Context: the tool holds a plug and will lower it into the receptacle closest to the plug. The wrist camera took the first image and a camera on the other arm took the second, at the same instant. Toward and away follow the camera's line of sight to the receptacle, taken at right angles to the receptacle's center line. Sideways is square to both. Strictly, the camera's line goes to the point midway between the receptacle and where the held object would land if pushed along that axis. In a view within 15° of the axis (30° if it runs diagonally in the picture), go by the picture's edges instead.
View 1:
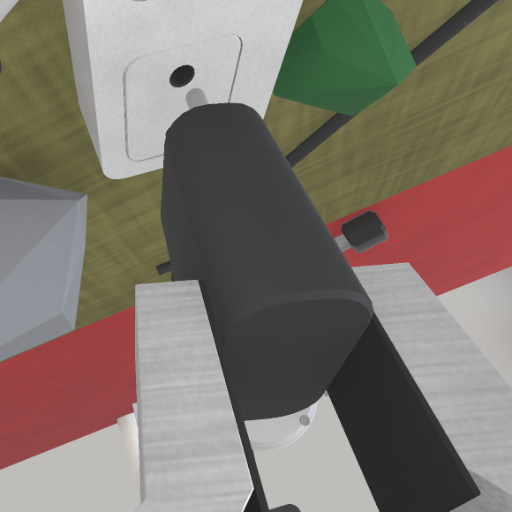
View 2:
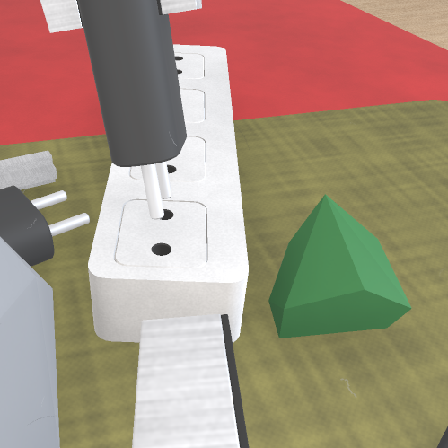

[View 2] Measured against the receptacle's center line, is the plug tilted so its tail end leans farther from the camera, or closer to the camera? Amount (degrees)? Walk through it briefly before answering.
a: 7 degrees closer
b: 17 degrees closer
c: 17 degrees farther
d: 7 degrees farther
If it were straight, the plug would be seen about 55° from end-on
It's seen about 72° from end-on
Its tail end leans 72 - 55 = 17° farther from the camera, so its tip points closer to the camera
Answer: c
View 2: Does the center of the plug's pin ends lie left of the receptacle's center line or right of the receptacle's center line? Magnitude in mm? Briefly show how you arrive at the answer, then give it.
Tip at (161, 206), receptacle at (162, 231)
Gap along the axis ≈ 9.4 mm
Pushed straight in, it lands at (161, 230)
Its miss has a component of 1.2 px left
Scale that way ≈ 3.04 px/mm
Offset = 1.2 / 3.04 = 0.4 mm
Answer: Left, 0.4 mm
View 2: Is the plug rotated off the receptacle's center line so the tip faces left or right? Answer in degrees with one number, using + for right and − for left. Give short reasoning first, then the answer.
Tip at (161, 206)
50 mm back along its center line: (132, 40)
If it were straight, that would be at (163, 49)
The difference has a component of 32.5 px left
At about 3.68 px/mm, that's 32.5 / 3.68 = 8.8 mm
Its tail end leans asin(8.8 / 50) = 10° that way, so its tip points right
Answer: 10
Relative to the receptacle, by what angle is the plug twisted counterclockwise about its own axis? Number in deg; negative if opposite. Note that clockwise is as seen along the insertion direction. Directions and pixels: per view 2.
-4
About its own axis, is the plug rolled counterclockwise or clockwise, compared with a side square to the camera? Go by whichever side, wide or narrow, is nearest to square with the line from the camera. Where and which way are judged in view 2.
Clockwise
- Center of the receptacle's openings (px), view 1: (179, 106)
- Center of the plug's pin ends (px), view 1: (191, 131)
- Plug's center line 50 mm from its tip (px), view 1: (249, 290)
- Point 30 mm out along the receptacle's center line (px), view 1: (226, 197)
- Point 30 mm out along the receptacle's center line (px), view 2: (163, 149)
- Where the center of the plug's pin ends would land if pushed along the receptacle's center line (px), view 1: (177, 105)
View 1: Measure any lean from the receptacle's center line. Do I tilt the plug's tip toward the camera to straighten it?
Yes.
